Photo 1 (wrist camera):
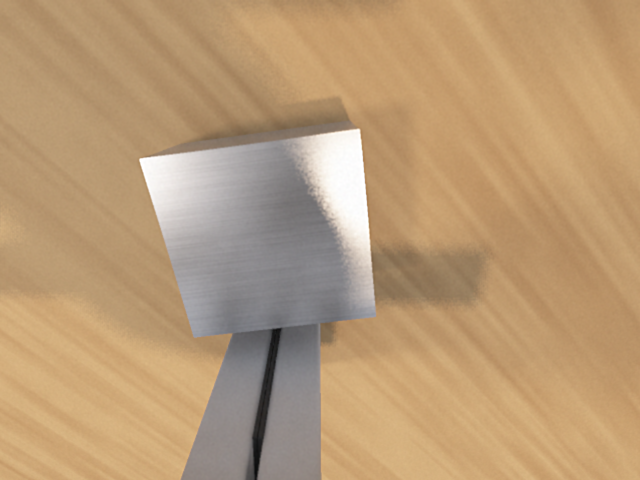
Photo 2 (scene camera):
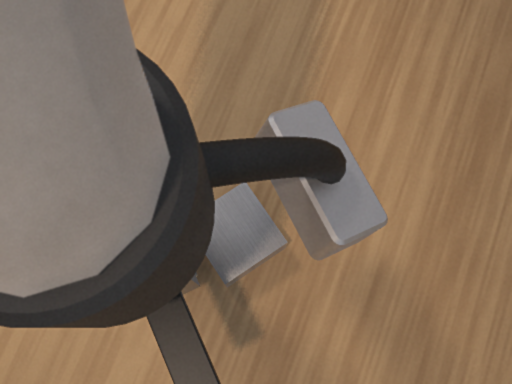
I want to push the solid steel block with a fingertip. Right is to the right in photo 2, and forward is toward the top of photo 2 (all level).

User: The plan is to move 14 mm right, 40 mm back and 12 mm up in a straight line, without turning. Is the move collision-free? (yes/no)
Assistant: yes
